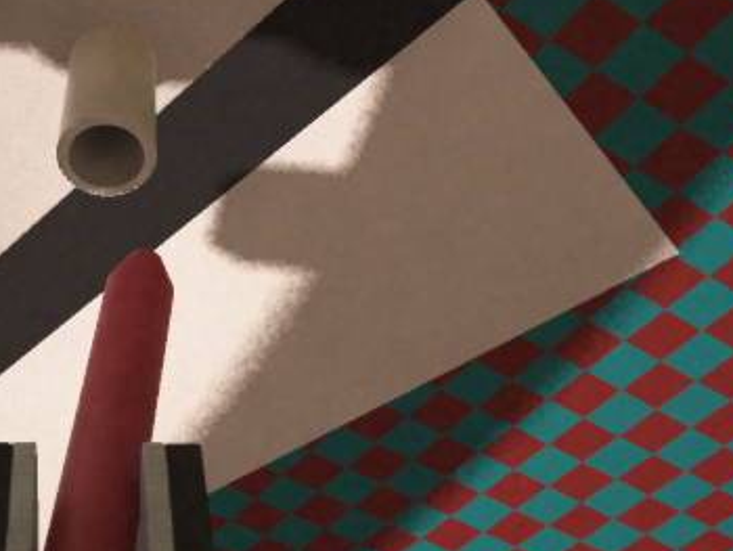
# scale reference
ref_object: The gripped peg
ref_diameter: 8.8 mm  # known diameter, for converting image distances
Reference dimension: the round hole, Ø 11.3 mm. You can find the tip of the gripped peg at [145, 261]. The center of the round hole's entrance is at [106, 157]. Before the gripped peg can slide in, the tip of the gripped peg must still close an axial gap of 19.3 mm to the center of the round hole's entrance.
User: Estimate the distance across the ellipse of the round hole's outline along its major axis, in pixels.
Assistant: 76 px

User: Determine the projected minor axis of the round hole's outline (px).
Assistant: 63 px

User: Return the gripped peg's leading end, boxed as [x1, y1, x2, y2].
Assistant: [128, 248, 162, 273]

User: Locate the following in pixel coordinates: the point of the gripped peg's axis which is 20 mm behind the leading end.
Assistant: [122, 377]

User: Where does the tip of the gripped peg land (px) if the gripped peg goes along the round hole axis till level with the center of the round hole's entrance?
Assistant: [146, 176]

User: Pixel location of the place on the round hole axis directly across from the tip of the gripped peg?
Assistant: [100, 240]

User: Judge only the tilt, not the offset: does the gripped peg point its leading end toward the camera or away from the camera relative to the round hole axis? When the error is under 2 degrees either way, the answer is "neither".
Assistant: Toward

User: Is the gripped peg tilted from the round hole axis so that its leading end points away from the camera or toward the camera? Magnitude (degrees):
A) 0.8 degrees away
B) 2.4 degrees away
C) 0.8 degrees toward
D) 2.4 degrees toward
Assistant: D

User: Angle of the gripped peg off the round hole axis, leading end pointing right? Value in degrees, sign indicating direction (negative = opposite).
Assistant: 7.0

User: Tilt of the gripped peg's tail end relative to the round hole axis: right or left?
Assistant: Left

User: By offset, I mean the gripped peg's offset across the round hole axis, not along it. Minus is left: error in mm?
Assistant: 6.0 mm

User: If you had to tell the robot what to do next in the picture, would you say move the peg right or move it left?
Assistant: I'd say move it left.

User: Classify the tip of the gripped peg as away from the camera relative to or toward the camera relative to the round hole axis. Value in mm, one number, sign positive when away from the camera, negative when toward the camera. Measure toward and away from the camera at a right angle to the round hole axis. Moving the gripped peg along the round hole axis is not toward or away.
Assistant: 3.3

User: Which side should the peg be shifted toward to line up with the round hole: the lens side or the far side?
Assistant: the lens side

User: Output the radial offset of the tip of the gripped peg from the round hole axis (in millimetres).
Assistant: 6.8 mm
